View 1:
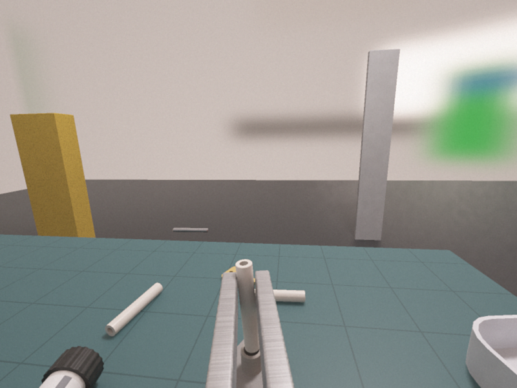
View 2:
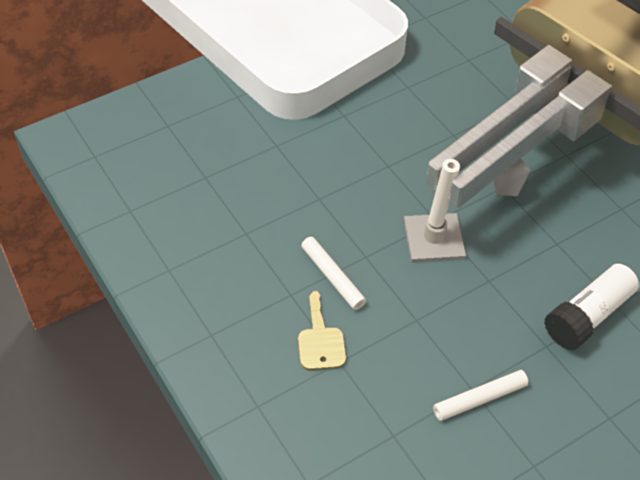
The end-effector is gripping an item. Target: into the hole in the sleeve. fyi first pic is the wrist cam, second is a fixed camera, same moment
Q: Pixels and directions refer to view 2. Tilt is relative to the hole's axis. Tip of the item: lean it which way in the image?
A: Right
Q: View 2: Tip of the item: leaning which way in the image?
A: Left
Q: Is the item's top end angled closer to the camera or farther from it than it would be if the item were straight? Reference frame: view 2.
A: It's angled closer to the camera.
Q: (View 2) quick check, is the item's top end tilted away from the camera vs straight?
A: no
